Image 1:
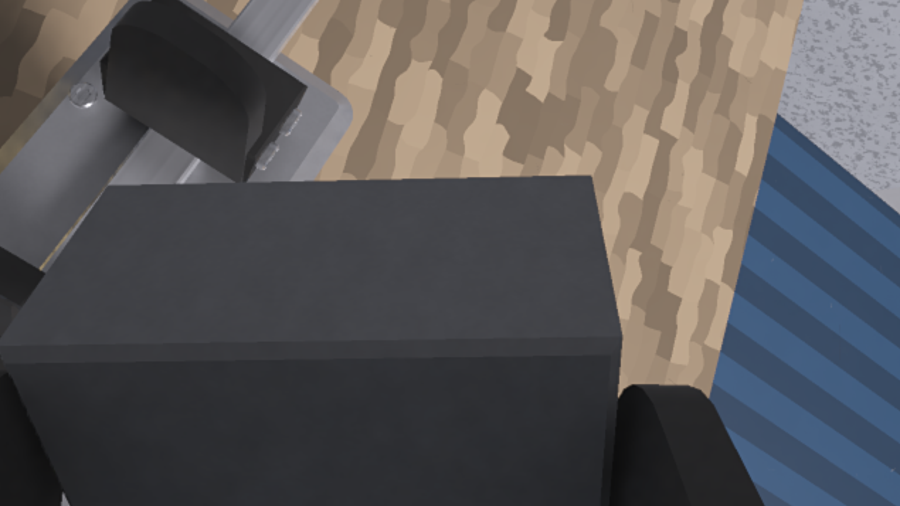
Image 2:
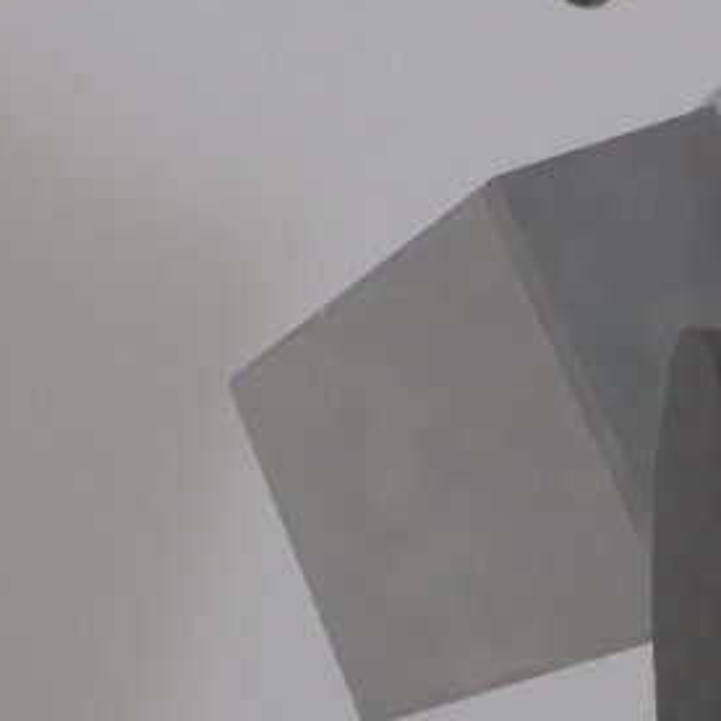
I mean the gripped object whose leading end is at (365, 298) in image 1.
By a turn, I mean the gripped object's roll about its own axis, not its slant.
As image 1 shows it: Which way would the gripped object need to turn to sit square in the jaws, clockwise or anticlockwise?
Clockwise
